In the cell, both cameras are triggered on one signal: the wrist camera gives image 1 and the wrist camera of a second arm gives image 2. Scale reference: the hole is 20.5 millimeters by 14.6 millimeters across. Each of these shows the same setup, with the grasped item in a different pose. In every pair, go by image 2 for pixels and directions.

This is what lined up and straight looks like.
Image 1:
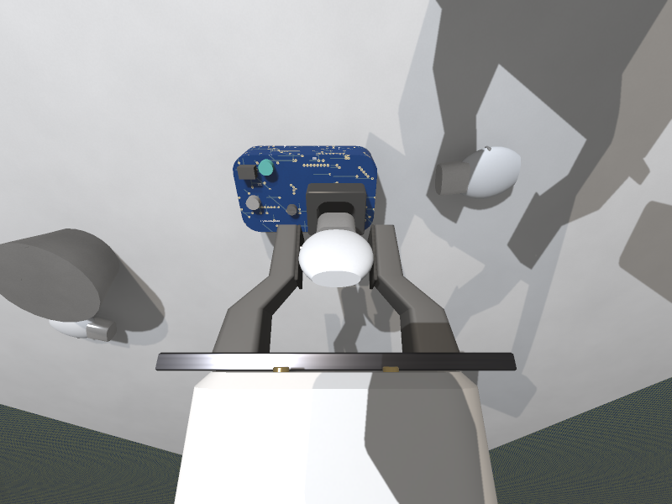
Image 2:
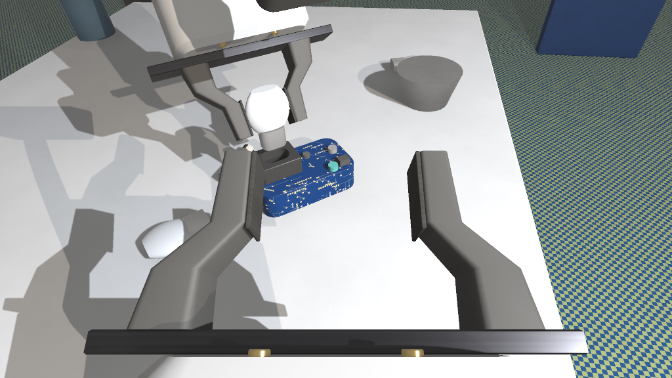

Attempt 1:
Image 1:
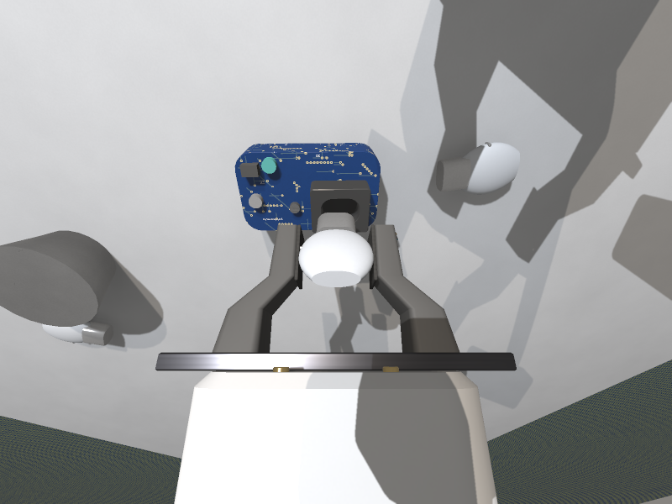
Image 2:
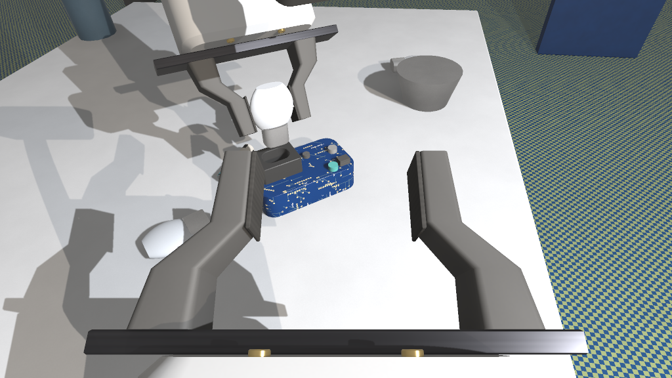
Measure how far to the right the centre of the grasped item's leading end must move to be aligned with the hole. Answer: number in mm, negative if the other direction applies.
-2
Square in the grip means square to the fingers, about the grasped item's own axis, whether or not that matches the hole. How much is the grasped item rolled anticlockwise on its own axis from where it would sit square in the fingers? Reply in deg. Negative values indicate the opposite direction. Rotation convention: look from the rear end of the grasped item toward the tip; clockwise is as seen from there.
0
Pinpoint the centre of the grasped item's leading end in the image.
(276,141)
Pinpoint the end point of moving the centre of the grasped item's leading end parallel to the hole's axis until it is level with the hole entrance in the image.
(278,153)
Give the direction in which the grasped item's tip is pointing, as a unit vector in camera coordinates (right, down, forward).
[0.00, 0.74, 0.67]

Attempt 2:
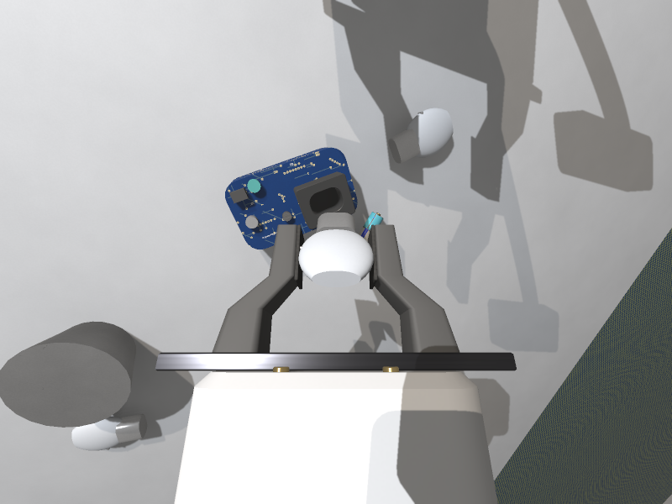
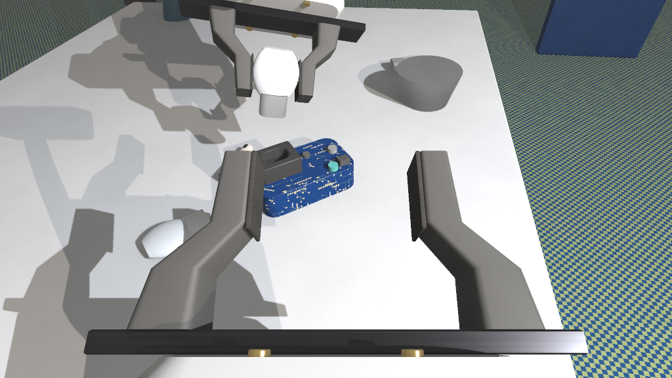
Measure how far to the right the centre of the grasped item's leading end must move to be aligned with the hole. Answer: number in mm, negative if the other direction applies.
-2
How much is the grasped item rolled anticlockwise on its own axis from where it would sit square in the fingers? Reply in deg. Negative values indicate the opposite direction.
0
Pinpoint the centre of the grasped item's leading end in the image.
(272,114)
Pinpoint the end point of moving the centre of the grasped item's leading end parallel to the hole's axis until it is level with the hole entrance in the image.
(278,150)
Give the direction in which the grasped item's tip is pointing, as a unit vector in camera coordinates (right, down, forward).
[-0.17, 0.87, 0.46]

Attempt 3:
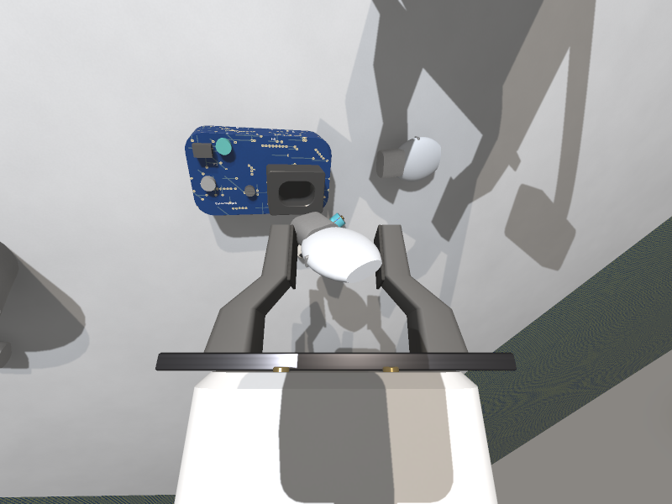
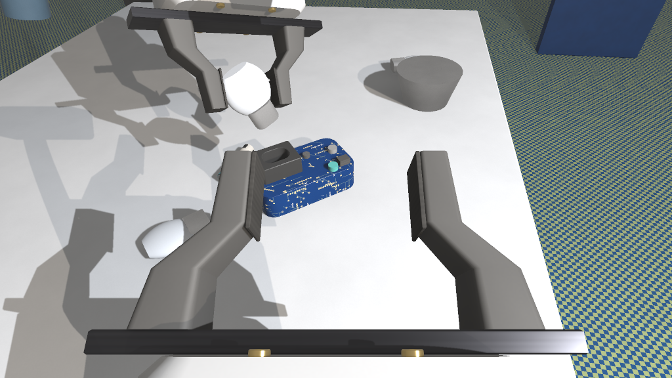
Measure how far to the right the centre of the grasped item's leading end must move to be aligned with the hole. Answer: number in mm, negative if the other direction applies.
+2
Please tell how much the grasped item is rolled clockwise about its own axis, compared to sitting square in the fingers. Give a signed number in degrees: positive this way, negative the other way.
+1
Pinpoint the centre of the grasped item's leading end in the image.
(267,120)
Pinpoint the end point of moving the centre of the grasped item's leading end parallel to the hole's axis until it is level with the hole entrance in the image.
(272,151)
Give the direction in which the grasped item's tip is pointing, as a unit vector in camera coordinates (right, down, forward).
[0.32, 0.56, 0.76]
